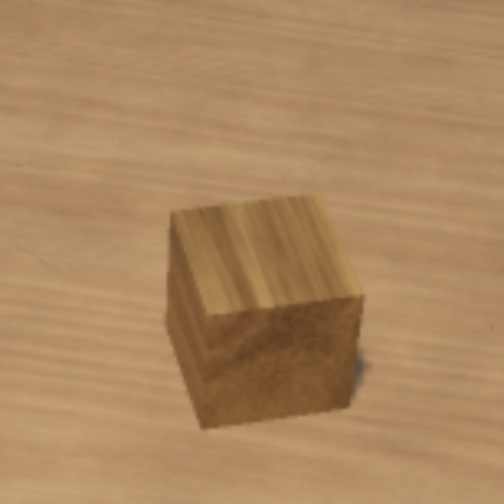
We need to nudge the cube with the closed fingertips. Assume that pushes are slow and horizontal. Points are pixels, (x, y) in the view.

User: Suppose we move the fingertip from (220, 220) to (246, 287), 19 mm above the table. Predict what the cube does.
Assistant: It slides along with almost no turn.
